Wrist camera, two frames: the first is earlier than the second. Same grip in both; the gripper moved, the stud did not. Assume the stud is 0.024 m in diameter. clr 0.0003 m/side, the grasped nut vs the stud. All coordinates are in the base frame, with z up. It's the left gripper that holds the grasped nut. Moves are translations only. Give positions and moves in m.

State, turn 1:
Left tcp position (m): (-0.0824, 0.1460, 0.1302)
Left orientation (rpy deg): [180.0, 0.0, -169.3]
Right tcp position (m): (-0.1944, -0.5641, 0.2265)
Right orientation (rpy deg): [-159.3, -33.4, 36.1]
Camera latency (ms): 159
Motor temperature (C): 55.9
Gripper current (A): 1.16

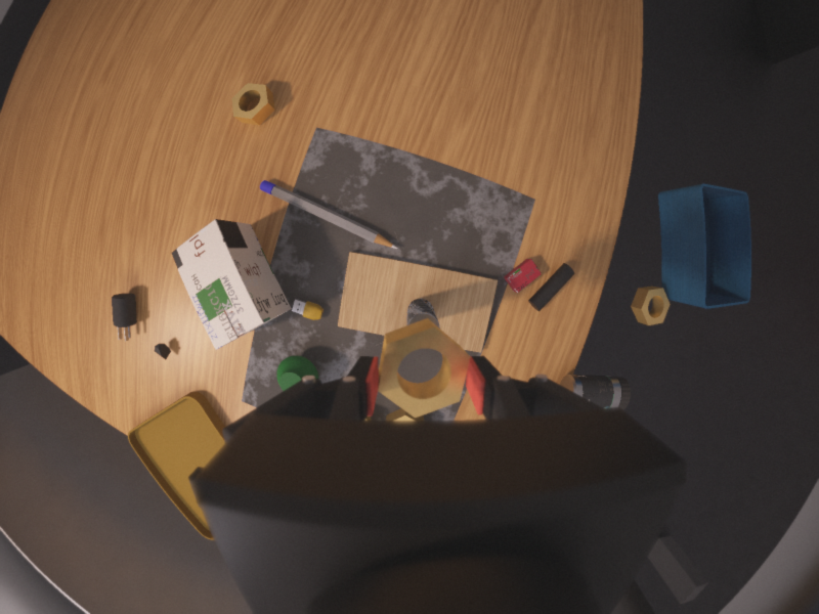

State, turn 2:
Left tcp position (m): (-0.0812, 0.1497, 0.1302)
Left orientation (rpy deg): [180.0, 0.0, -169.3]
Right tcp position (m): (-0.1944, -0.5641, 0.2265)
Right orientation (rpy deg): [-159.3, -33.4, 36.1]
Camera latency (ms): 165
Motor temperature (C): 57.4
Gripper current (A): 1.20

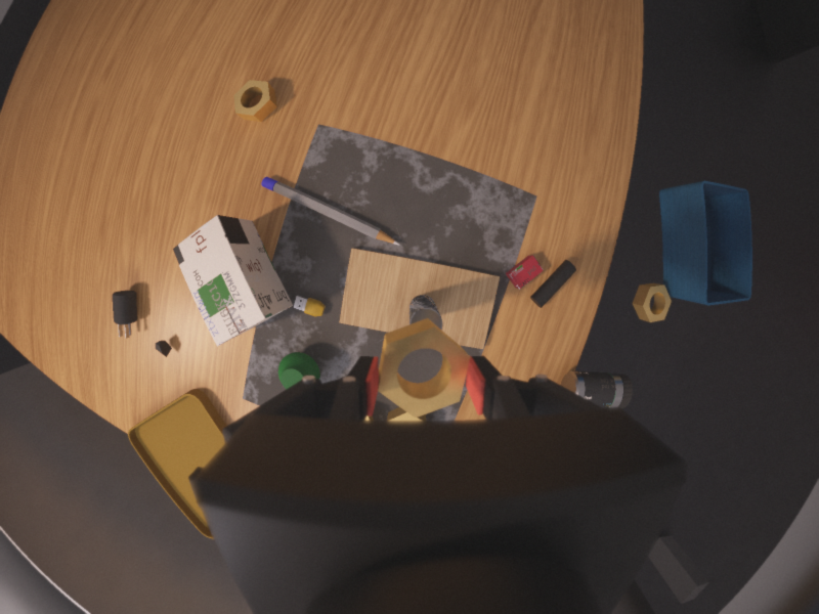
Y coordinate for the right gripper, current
-0.5641 m
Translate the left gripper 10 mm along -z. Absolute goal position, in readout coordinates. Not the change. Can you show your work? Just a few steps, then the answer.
Now at (-0.0812, 0.1497, 0.1302)
Move by (0.0000, 0.0000, -0.0100)
x: -0.0812 + 0.0000 = -0.0812
y: 0.1497 + 0.0000 = 0.1497
z: 0.1302 - 0.0100 = 0.1202
So: (-0.0812, 0.1497, 0.1202)
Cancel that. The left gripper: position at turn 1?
(-0.0824, 0.1460, 0.1302)
